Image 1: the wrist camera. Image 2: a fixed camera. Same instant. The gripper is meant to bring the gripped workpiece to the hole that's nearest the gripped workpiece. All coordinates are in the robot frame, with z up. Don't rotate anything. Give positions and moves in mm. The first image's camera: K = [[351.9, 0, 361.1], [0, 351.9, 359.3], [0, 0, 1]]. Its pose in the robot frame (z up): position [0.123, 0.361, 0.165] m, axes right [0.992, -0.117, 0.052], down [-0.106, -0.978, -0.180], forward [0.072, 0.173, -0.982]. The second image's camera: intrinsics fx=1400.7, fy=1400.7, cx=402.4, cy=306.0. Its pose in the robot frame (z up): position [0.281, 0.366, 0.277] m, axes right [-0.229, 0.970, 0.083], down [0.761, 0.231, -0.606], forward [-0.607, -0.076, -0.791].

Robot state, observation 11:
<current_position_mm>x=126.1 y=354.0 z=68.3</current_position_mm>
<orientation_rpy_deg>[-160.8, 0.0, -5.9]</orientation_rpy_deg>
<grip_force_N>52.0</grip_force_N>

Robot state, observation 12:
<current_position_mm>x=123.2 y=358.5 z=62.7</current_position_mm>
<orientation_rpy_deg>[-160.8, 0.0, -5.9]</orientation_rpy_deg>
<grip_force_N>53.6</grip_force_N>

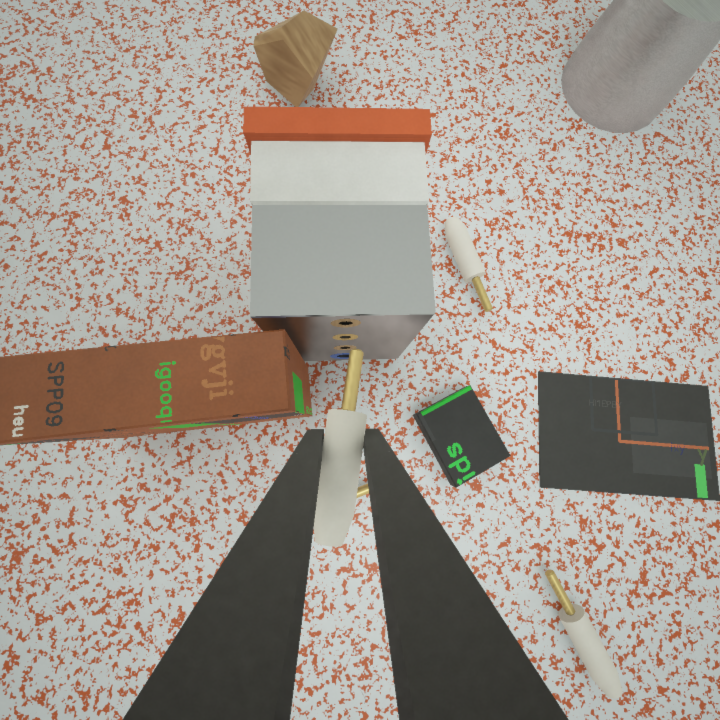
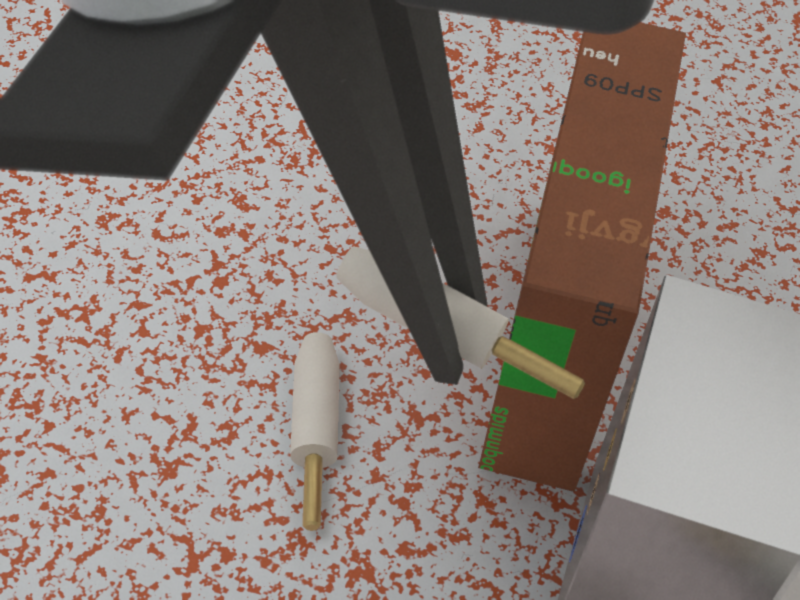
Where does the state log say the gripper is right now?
x=123.2 y=358.5 z=62.7
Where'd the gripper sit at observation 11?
x=126.1 y=354.0 z=68.3
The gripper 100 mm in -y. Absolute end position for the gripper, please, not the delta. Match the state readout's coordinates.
x=123.2 y=258.5 z=62.7
